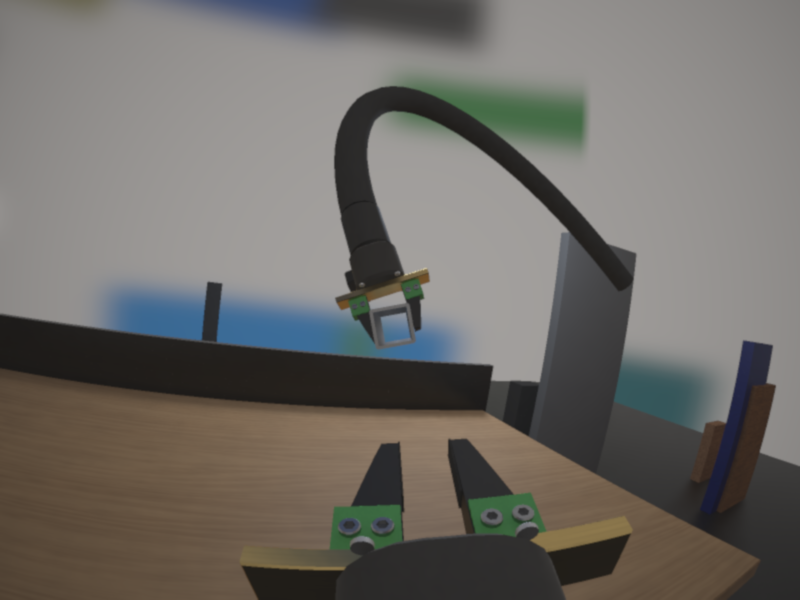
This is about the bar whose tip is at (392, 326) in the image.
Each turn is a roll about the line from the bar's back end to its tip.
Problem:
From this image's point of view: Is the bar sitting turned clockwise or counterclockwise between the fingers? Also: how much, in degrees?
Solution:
7.5 deg clockwise
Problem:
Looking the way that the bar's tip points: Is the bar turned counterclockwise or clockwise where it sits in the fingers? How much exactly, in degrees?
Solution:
7.5 deg counterclockwise
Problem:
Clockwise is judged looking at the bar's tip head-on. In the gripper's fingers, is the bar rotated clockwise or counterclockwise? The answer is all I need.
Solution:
Clockwise
